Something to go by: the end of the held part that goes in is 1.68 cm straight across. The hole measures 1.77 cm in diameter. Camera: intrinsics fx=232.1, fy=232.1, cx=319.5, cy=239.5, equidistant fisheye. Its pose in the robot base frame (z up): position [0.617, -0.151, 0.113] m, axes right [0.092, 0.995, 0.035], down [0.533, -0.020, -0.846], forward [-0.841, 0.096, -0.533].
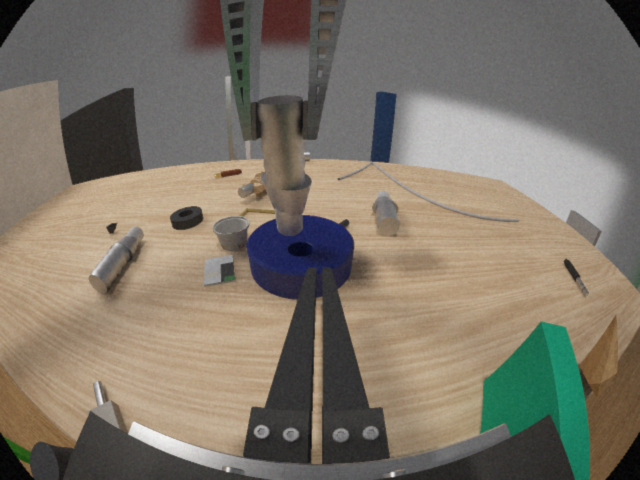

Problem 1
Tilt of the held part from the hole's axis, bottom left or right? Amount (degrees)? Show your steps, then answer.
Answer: Bottom at (290, 227)
50 mm back along its center line: (284, 157)
If it were straight, that would be at (288, 150)
The difference has a component of 4.1 px left
At about 1.85 px/mm, that's 4.1 / 1.85 = 2.2 mm
Its top leans asin(2.2 / 50) = 3° that way, so its bottom points right
=> 3 degrees right

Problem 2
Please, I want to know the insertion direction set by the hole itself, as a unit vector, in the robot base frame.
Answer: [0.00, 0.00, -1.00]

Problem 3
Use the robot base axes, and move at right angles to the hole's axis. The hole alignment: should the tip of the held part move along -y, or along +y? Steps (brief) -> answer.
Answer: Move right ≈ 6.5 mm, along [-0.01, 1.00, 0.00]
Move to the far side ≈ -1.0 mm, along [-1.00, -0.01, 0.00]
y: 6.5 × 1.0 + -1.0 × -0.01 = 6.5 mm
=> +y

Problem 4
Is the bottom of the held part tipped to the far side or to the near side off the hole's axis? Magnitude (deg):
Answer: 14 degrees to the far side
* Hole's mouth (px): (300, 248)
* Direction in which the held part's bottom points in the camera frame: [-0.02, 0.68, 0.73]
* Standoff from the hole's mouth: 16.2 mm
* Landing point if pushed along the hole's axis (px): (291, 248)
